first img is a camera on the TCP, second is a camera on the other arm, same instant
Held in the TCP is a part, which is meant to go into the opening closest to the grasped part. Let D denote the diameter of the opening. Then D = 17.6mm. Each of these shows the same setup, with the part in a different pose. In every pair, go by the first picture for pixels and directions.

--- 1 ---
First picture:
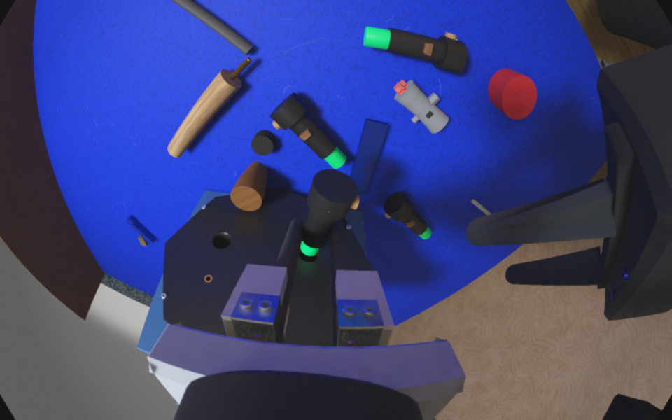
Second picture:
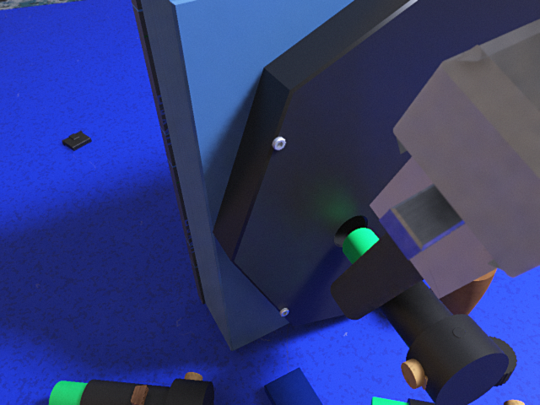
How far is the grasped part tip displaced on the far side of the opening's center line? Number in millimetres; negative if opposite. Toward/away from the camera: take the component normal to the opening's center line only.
2
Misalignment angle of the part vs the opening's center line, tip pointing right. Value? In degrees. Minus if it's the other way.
-7

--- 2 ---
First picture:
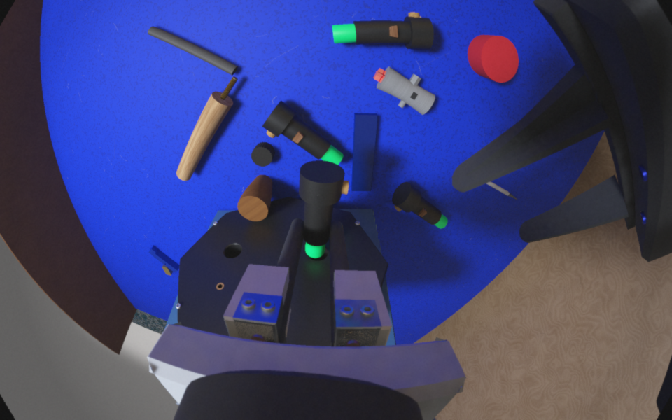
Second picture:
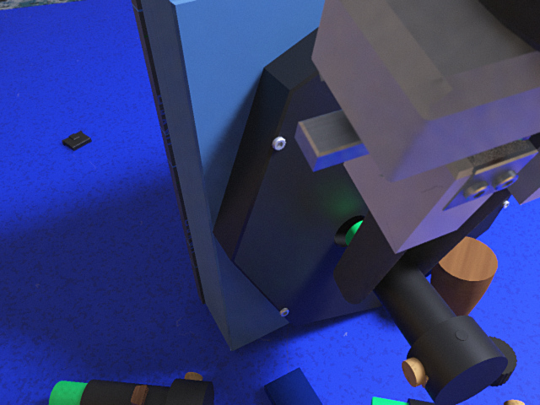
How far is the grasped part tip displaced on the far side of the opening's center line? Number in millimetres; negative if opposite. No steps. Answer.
-1
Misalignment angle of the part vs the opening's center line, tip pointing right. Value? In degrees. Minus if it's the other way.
-7

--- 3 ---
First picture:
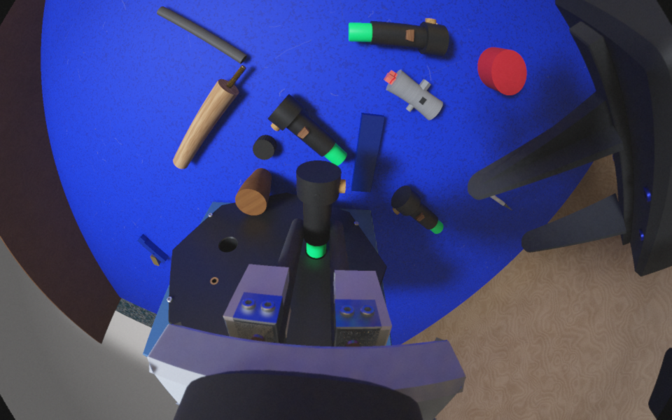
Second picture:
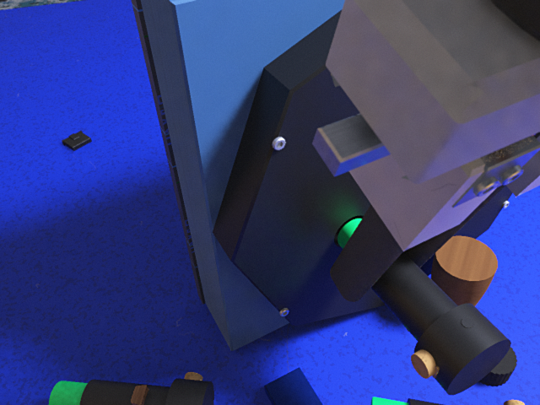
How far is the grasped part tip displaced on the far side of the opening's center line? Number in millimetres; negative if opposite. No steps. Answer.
0
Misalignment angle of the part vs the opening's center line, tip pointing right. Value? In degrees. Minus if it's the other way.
0

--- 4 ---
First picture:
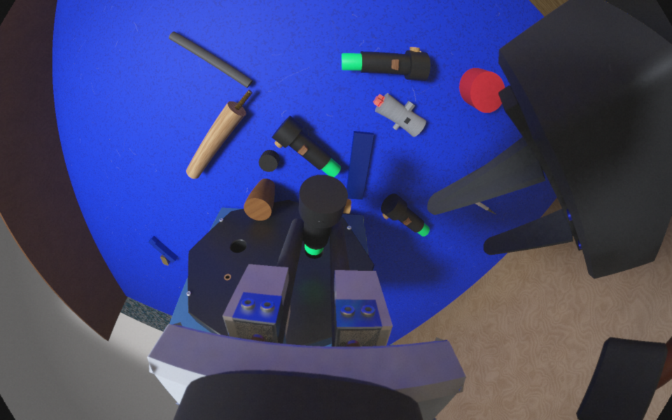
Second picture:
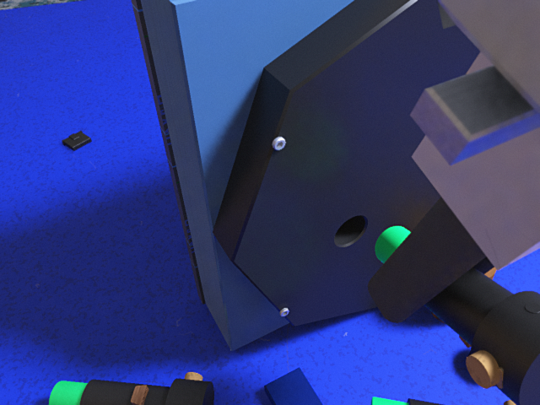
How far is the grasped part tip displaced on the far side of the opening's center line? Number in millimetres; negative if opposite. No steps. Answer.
-17
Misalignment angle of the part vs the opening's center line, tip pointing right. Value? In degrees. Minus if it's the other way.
-4

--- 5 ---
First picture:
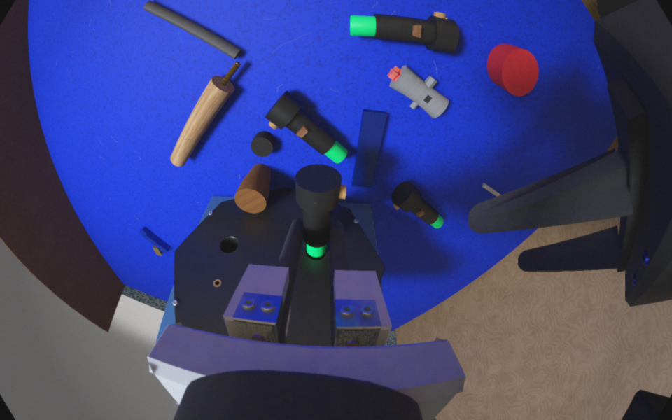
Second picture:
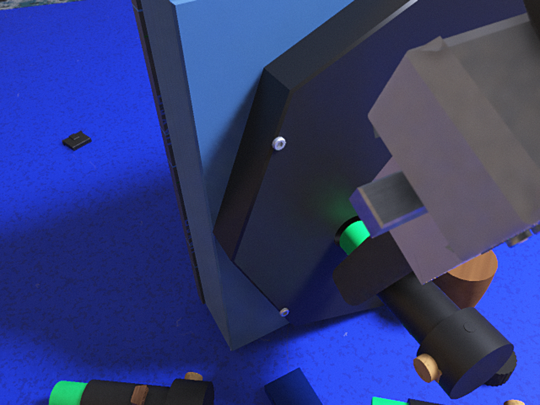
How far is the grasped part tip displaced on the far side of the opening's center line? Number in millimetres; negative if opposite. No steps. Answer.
0
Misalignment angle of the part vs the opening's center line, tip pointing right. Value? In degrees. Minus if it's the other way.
0

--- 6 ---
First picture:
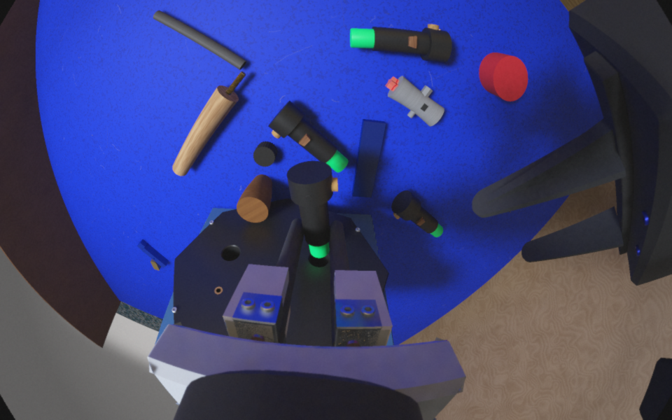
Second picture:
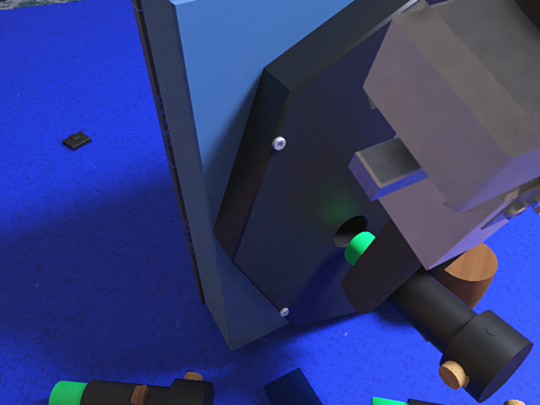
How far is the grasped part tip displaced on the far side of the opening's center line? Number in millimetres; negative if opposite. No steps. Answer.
4
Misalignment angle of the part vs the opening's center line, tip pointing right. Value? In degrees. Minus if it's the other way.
7
